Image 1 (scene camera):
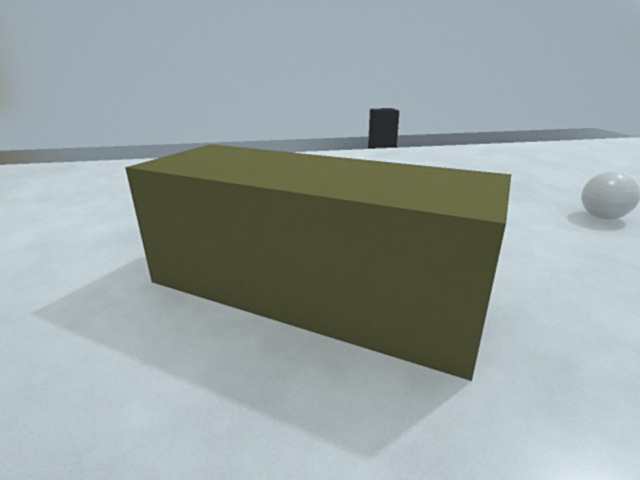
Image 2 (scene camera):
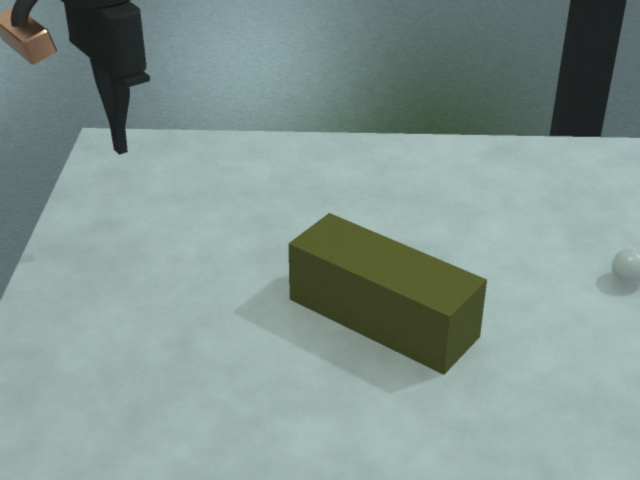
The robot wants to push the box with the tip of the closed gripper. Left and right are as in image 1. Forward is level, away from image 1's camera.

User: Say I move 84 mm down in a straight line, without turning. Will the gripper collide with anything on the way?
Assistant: No
